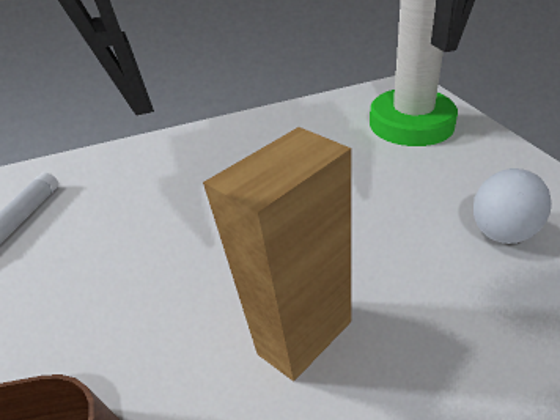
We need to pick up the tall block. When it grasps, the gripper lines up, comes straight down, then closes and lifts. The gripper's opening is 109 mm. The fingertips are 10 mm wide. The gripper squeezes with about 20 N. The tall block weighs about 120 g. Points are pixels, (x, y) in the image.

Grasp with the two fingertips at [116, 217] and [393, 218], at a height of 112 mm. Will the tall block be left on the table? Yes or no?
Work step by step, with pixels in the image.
Way in: clear.
The fingers overlap it by 11 mm from their tips.
They meet a corner or a slope.
That's too steep for friction to hold.
Answer: Yes
